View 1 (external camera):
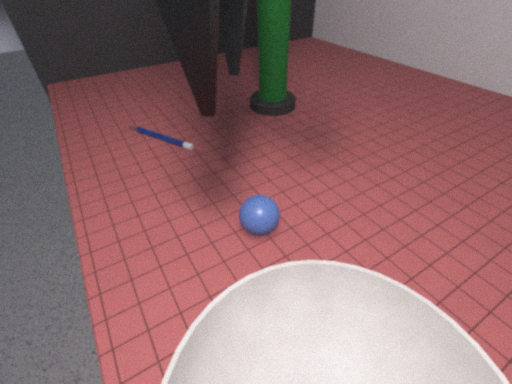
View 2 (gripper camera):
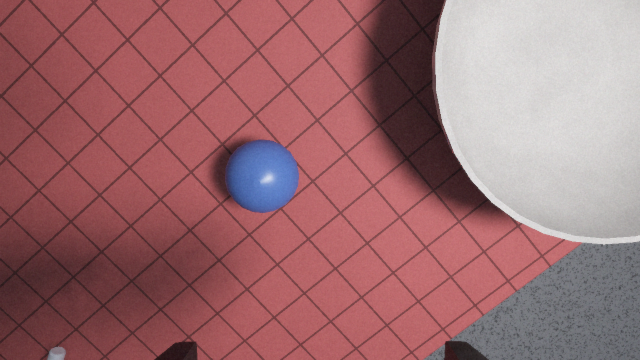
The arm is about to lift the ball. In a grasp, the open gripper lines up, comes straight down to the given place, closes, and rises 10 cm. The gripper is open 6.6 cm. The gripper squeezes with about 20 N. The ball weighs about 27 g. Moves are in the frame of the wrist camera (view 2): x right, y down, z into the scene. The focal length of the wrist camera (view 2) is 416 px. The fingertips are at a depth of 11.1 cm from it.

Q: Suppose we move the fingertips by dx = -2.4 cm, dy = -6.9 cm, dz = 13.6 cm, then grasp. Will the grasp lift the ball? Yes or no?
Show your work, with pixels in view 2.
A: Open fingertips: [225, 140] and [336, 140]
Their height above the table: 2.1 cm
Way in: clear.
The fingers overlap it by 1.4 cm from their tips.
They only catch its edge, so the first finger pushes it aside.
Answer: No

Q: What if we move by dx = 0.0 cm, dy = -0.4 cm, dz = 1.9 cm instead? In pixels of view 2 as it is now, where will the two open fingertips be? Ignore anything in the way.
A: [214, 315] and [426, 314]

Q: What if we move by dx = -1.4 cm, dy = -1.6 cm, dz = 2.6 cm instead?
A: [177, 271] and [378, 271]

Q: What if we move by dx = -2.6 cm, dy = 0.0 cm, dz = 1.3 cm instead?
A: [122, 333] and [343, 332]

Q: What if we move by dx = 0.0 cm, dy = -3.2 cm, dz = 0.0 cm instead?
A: [197, 229] and [444, 228]
